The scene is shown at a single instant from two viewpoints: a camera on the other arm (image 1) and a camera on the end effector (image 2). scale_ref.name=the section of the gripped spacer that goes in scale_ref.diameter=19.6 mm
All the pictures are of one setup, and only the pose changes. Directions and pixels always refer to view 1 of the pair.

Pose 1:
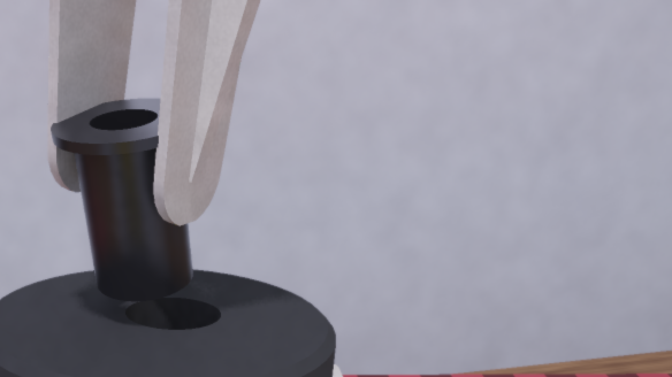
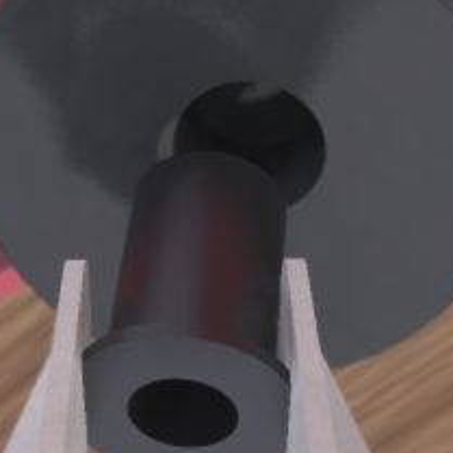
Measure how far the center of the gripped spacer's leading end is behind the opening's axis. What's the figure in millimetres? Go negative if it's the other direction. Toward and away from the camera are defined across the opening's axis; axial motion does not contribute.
-1.0
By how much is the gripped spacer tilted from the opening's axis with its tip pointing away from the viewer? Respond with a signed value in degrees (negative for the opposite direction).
11
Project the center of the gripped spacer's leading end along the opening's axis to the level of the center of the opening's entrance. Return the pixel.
(144, 313)
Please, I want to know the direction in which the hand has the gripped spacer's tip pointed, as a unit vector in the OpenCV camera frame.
[0.09, 0.85, 0.52]

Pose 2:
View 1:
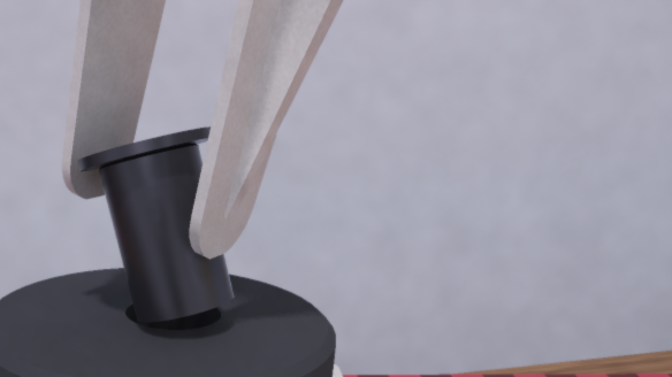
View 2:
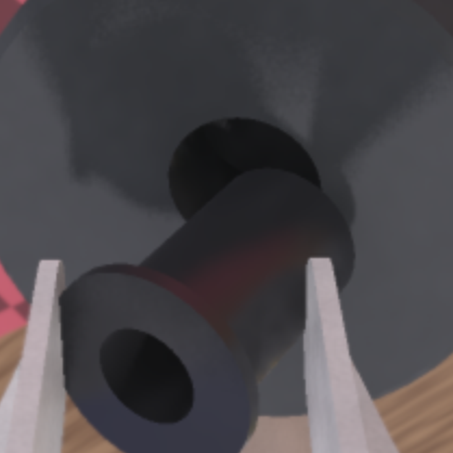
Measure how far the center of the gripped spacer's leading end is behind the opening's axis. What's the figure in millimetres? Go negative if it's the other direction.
-7.2
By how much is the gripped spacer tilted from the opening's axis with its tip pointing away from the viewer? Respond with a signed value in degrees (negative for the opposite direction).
-10
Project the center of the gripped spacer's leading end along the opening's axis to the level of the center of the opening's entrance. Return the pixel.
(185, 325)
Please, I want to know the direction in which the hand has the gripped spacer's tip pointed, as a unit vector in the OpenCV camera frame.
[0.24, 0.95, 0.18]

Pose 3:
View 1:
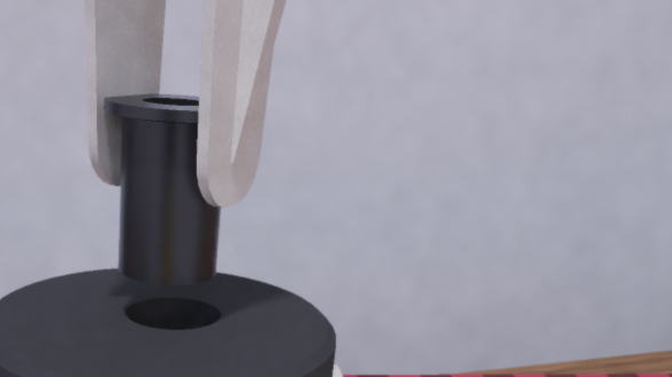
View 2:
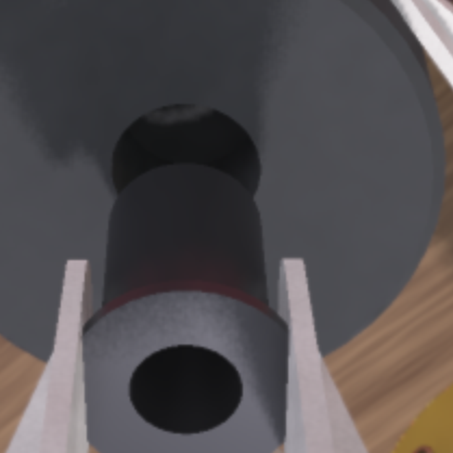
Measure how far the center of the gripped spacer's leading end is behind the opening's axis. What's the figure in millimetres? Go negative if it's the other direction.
-2.5
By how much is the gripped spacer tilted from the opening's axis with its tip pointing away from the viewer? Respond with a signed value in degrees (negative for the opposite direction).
1
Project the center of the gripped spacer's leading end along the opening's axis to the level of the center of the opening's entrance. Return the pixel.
(166, 316)
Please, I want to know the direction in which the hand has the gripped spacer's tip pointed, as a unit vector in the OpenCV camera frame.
[-0.06, 0.92, 0.38]

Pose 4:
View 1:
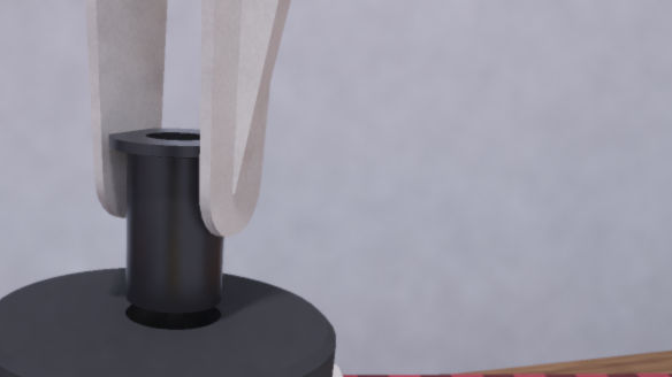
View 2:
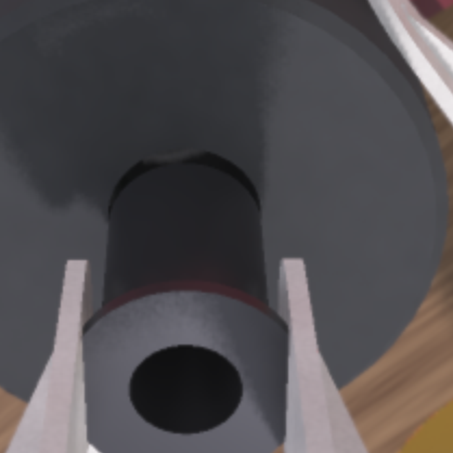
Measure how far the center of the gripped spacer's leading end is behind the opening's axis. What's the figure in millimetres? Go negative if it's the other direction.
0.0
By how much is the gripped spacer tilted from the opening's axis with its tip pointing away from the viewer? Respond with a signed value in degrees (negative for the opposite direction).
0
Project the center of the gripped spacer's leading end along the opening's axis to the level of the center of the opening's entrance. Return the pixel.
(173, 312)
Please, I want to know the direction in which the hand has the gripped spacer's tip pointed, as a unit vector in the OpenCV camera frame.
[-0.03, 0.93, 0.36]
